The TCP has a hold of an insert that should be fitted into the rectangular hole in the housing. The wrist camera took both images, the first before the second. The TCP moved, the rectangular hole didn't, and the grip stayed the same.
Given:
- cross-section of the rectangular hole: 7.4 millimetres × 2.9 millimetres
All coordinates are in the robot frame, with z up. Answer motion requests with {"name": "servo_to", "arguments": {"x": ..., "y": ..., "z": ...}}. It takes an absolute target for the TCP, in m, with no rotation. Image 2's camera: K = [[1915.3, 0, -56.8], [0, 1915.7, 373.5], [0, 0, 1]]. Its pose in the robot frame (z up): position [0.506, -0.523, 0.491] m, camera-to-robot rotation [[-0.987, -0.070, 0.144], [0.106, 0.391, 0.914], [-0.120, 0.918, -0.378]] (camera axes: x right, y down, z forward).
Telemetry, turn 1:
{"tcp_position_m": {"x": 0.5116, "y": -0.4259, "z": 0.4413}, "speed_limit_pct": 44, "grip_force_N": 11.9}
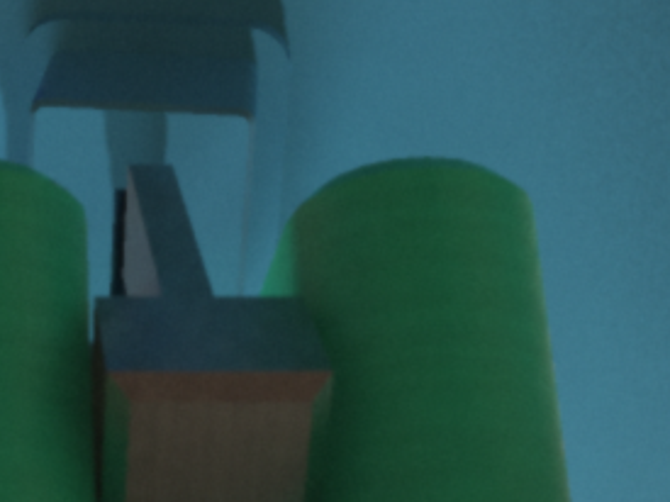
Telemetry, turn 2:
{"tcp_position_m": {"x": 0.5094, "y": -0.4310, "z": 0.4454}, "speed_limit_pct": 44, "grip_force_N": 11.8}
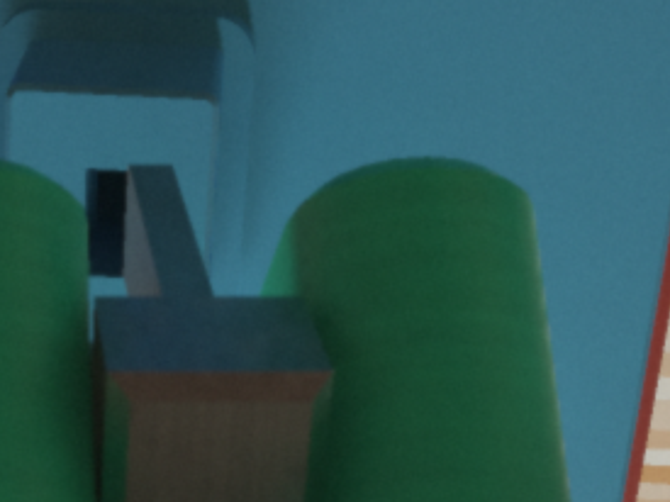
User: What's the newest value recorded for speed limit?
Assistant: 44%

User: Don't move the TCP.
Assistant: {"name": "servo_to", "arguments": {"x": 0.5094, "y": -0.4310, "z": 0.4454}}

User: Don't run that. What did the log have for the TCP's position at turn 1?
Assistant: {"x": 0.5116, "y": -0.4259, "z": 0.4413}
